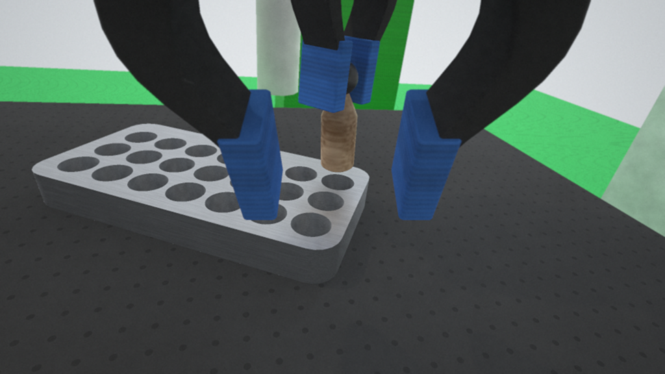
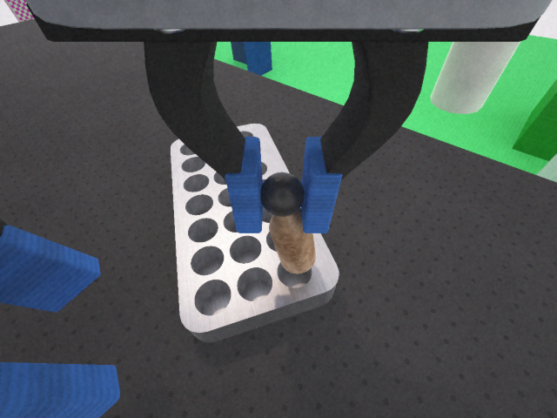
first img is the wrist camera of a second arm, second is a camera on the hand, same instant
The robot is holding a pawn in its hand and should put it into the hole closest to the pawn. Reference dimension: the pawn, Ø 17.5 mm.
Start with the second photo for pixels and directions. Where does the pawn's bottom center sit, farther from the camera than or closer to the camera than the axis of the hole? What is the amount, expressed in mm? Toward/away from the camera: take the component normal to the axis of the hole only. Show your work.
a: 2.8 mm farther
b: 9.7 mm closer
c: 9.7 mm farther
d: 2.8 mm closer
The second photo: bottom at [298, 257], hole at [294, 271]
The first photo: bottom at [337, 163], hole at [337, 181]
Let g be the gap along the axis, d the offset away from the second photo's camera, and s the offset to the right in the second photo
s ≈ 1.6 mm
In the second photo it looks 6.6 mm out along the axis: 0.44 g + 0.9 d - 0.01 s = 6.6
In the first photo it looks 9.6 mm out along the axis: 0.88 g + 0.27 d + 0.4 s = 9.6
Solving: g = 9.3 mm, d = 2.8 mm
Answer: a
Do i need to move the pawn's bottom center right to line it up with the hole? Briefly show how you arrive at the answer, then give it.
Bottom at [298, 257], hole at [294, 271]
Gap along the axis ≈ 9.3 mm
Pushed straight in, it lands at [297, 266]
Its miss has a component of 3.2 px right
Scale that way ≈ 1.95 px/mm
Offset = 3.2 / 1.95 = 1.6 mm
Answer: No
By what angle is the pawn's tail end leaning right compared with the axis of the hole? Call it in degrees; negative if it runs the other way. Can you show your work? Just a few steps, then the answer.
Bottom at [298, 257]
50 mm back along its center line: [280, 187]
If it were straight, that would be at [300, 183]
The difference has a component of 20.3 px left
At about 2.94 px/mm, that's 20.3 / 2.94 = 6.9 mm
Its tail end leans asin(6.9 / 50) = 8° that way, so its bottom points right
Answer: -8
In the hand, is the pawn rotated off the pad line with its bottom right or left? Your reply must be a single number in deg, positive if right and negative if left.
10
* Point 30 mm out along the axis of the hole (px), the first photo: [343, 128]
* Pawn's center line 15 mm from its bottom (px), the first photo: [338, 138]
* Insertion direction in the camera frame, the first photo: [-0.09, 0.87, 0.49]
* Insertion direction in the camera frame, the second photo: [0.04, 0.64, 0.76]
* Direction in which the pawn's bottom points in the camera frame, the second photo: [0.18, 0.62, 0.76]
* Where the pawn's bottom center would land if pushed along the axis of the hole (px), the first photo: [335, 179]
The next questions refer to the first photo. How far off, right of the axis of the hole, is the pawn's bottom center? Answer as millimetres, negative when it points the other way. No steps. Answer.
-1.4
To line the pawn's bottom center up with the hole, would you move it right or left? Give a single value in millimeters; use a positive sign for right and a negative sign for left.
1.4
